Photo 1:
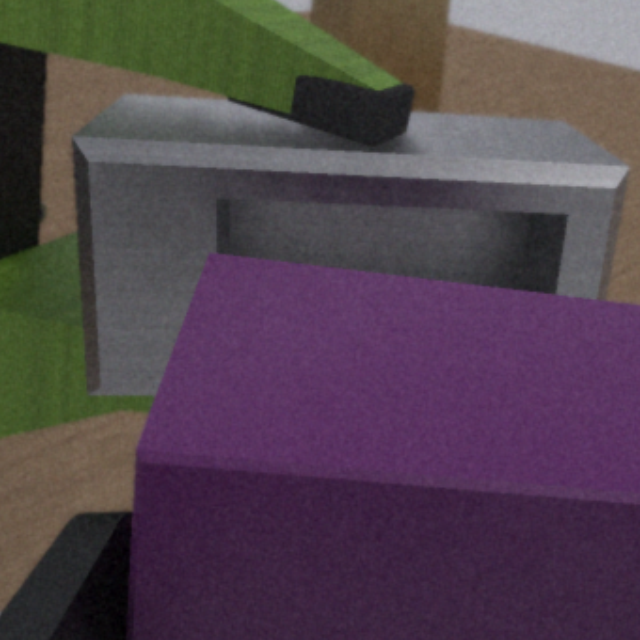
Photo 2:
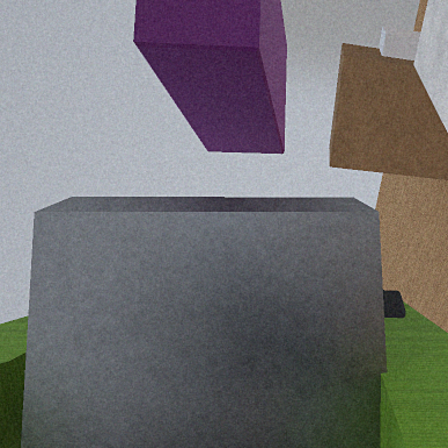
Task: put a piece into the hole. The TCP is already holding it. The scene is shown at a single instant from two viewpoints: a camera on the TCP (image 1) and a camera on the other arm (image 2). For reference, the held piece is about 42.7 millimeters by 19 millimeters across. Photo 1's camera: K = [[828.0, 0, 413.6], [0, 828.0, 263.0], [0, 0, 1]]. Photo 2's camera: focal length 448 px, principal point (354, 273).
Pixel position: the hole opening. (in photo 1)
(391, 282)
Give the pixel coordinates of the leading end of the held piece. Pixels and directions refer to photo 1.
(431, 369)
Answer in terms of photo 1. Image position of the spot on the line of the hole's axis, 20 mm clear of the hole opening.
(408, 352)
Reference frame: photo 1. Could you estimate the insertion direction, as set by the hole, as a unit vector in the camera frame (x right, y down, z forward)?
[-0.12, -0.35, 0.93]
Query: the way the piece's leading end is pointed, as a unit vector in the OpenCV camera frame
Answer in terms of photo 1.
[-0.08, -0.39, 0.92]
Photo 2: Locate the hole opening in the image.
(242, 256)
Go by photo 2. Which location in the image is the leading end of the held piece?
(227, 112)
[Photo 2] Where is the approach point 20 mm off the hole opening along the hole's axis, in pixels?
(241, 156)
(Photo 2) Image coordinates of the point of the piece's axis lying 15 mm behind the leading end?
(229, 42)
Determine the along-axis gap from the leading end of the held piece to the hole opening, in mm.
29 mm
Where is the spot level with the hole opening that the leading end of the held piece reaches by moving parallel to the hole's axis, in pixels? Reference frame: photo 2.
(227, 257)
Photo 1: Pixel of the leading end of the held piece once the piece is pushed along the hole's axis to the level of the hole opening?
(400, 261)
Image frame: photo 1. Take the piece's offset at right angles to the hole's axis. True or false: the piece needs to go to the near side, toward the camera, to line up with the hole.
False
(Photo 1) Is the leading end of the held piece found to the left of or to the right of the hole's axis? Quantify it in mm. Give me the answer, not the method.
right, 2 mm
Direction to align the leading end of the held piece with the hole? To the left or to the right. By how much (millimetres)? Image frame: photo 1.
left, 2 mm
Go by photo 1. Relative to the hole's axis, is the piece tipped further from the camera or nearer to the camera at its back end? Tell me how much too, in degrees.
further, 2°
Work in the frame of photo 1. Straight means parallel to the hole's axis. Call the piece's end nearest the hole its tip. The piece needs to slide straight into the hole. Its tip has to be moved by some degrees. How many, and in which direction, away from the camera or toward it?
2 degrees, away from the camera.
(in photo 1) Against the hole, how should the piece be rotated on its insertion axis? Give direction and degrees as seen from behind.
Anticlockwise 5°
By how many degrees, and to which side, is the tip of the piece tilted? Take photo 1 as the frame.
2° to the right
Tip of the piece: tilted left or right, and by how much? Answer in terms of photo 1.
Right by 2°
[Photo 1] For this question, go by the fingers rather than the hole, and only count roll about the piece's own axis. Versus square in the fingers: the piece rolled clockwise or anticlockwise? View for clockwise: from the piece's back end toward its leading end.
clockwise
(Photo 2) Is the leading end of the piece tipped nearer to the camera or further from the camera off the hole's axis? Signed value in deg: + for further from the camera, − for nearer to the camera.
+2
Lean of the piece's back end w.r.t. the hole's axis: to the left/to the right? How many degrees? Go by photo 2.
right, 2°
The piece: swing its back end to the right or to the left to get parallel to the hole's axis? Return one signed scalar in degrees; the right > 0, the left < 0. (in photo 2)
-2
